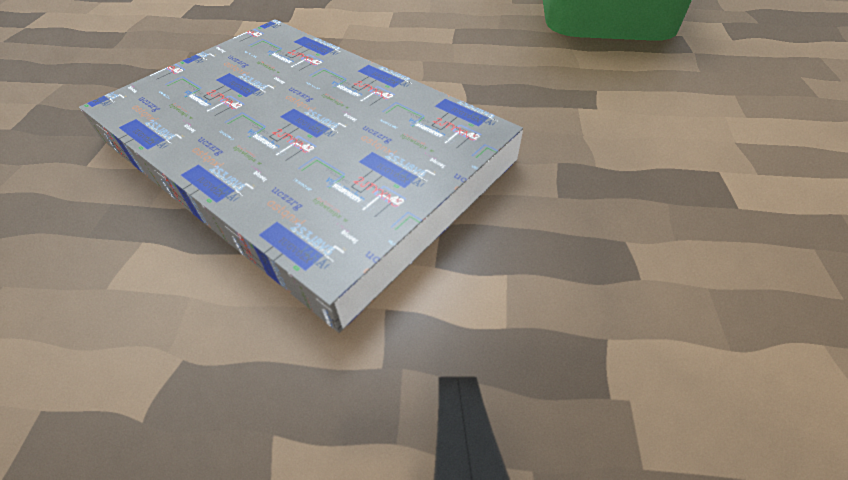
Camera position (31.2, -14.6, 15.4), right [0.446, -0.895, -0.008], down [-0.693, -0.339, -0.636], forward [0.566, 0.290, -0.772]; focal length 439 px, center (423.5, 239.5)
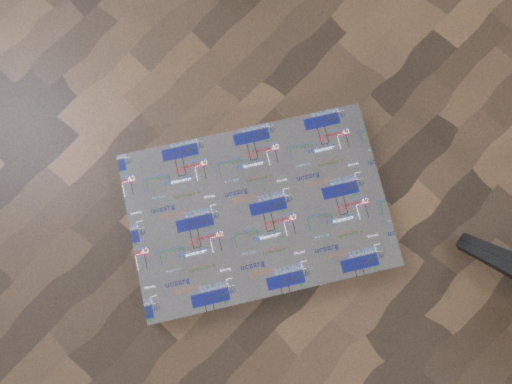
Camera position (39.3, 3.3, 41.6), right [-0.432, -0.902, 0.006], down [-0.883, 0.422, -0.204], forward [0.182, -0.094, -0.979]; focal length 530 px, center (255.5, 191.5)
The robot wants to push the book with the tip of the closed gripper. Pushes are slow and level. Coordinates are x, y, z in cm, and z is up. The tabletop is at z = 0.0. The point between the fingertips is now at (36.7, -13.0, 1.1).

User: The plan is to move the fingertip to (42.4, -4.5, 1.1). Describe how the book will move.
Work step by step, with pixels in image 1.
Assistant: The push goes from (457, 383) to (338, 195).
In image 1, it goes mostly up.
The center of mass is at (298, 133).
The push's line passes through the center of mass.
Pushing up, through the center of mass, slides it with almost no turn.
Answer: It slides along with almost no turn.
